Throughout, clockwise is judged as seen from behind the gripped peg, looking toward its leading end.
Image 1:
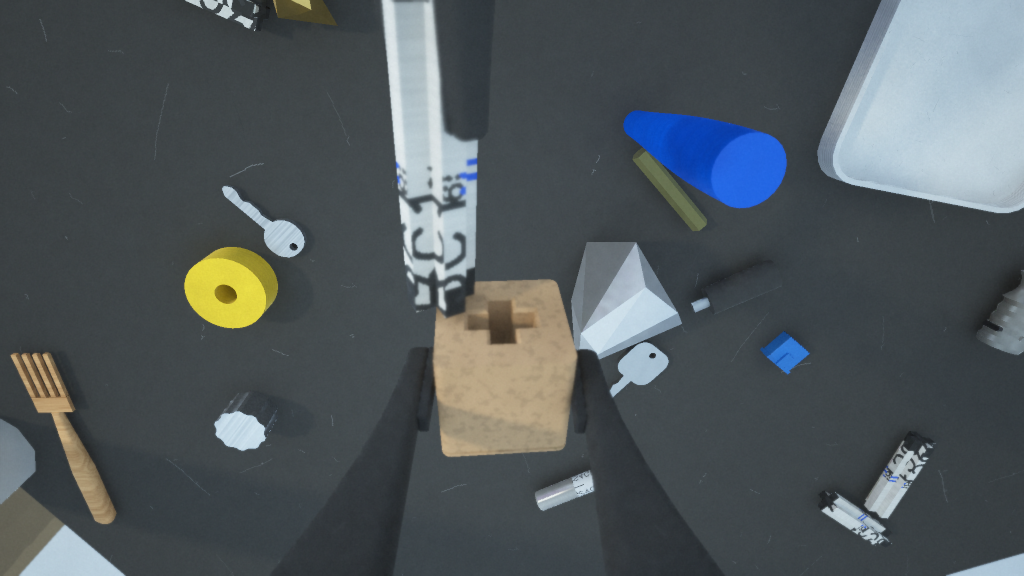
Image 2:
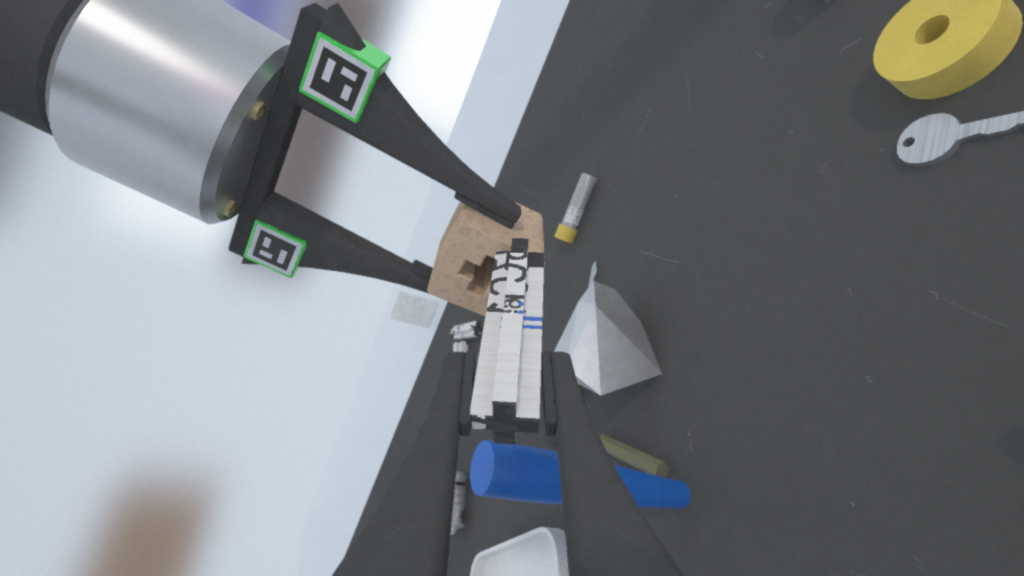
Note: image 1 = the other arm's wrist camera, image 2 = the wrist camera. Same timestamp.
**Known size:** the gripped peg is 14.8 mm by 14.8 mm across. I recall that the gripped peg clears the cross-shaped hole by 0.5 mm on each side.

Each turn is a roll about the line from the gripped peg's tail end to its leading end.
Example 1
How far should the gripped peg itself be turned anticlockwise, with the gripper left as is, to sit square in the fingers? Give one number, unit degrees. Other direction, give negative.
0

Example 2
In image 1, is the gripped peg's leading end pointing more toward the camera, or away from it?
away
